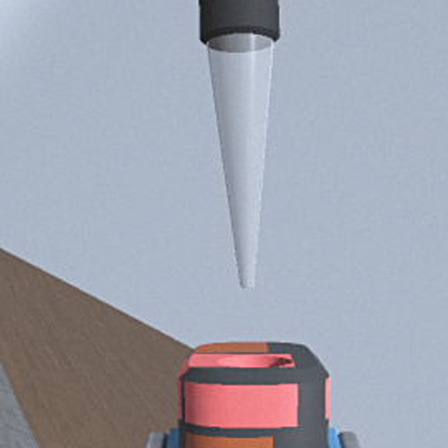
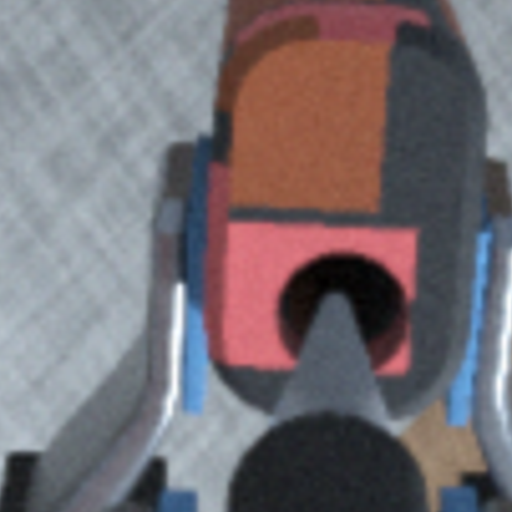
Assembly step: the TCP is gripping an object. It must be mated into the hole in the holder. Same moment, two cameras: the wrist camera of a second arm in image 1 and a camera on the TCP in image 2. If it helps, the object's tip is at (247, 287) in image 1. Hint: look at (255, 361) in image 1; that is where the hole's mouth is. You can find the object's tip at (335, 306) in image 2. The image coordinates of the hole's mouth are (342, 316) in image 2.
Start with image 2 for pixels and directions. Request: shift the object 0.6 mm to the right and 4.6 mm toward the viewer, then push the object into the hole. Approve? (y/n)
No. That move goes the wrong way. Move the object 0.6 mm to the right and 4.6 mm away from the viewer. Then push it straight in.
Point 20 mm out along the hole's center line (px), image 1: (255, 230)
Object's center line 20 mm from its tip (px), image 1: (243, 161)
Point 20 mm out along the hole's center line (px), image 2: (349, 399)
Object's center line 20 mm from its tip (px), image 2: (331, 393)
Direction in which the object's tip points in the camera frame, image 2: [0.01, -0.38, 0.93]
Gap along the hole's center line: 11.1 mm
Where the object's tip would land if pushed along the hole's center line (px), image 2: (332, 265)
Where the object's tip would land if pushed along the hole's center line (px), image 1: (247, 357)
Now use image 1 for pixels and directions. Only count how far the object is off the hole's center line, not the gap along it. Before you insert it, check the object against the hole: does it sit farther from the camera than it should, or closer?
Farther
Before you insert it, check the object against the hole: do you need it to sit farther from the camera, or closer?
Closer
